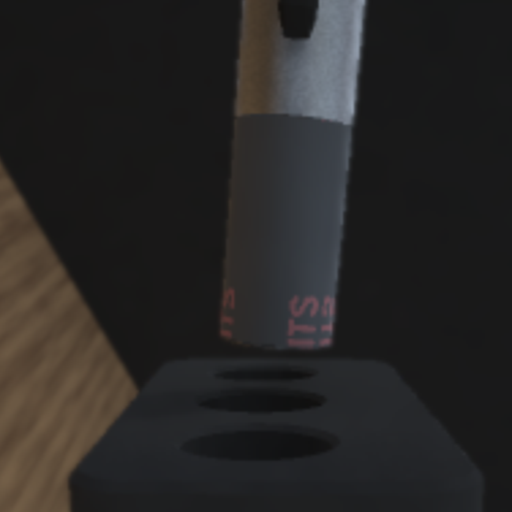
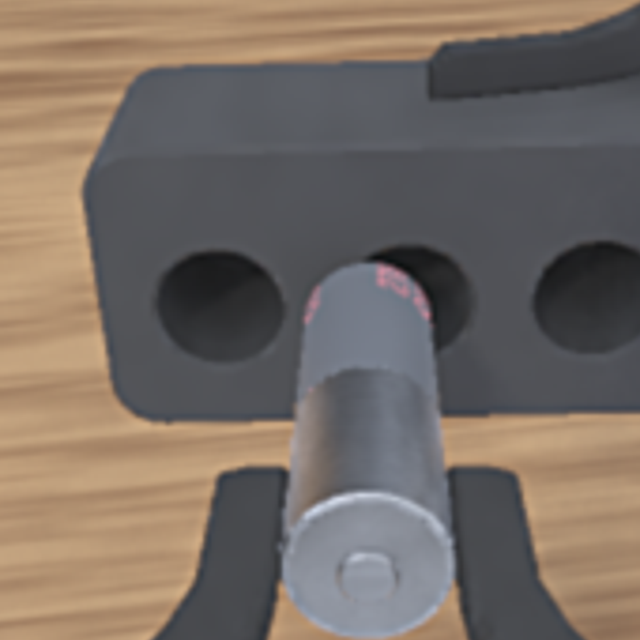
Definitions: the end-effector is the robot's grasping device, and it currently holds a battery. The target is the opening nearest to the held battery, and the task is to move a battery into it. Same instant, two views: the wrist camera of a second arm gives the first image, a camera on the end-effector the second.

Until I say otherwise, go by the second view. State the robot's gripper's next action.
Tilt the battery's tail end 5 deg to the far side, pivoting on its tip. Shift the battery 5 mm right and 2 mm to the far side. Then push it straight in.
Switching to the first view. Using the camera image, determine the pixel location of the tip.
(275, 342)
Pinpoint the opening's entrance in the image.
(260, 399)
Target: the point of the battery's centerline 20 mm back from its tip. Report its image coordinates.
(288, 181)
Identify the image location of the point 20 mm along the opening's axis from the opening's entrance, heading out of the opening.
(260, 236)
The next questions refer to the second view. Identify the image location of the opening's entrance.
(408, 306)
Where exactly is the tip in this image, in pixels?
(367, 320)
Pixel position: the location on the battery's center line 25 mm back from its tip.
(367, 423)
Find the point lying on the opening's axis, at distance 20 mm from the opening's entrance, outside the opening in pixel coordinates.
(415, 393)
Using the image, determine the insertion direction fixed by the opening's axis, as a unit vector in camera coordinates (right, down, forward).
[-0.01, -0.54, 0.84]
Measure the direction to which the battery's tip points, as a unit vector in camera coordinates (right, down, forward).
[-0.01, -0.47, 0.88]
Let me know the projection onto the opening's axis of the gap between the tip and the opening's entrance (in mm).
7
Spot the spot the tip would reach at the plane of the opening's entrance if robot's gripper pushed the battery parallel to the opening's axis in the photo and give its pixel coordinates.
(367, 294)
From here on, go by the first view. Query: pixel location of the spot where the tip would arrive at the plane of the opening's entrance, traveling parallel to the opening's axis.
(275, 392)
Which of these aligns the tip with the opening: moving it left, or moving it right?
Left
